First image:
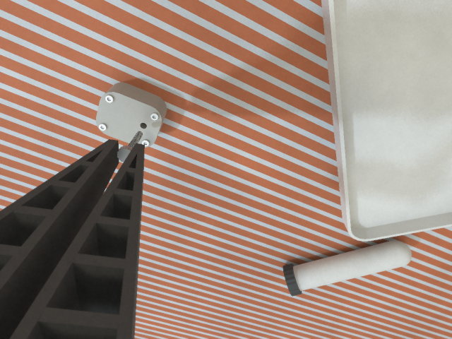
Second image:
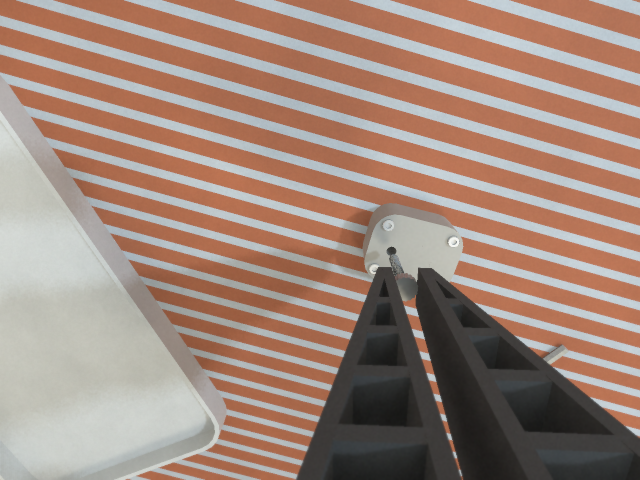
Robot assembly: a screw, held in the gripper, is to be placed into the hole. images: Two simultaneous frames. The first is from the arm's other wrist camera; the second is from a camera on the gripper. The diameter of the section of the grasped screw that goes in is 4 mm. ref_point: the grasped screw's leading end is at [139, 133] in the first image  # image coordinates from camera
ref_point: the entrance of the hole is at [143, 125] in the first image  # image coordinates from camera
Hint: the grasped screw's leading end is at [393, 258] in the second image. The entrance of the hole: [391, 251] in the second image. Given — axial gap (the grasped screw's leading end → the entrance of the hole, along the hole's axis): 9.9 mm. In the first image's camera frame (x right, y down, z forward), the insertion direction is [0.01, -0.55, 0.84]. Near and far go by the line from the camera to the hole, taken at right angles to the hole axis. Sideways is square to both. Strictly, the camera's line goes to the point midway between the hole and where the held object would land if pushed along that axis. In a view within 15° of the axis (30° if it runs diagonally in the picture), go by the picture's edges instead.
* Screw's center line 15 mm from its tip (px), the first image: [132, 145]
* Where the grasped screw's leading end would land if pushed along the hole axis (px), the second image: [391, 249]
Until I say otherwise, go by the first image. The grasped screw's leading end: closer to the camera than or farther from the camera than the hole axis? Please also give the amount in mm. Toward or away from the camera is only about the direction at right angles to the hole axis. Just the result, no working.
0.6 mm farther
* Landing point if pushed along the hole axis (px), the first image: [143, 126]
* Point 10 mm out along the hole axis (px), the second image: [394, 260]
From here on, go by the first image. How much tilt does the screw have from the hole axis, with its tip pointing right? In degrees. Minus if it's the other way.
2
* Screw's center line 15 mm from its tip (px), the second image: [399, 274]
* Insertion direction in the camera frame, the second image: [0.06, -0.33, 0.94]
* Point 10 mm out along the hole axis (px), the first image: [139, 132]
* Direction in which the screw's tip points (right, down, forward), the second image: [0.03, -0.34, 0.94]
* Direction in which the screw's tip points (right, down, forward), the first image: [0.04, -0.53, 0.84]
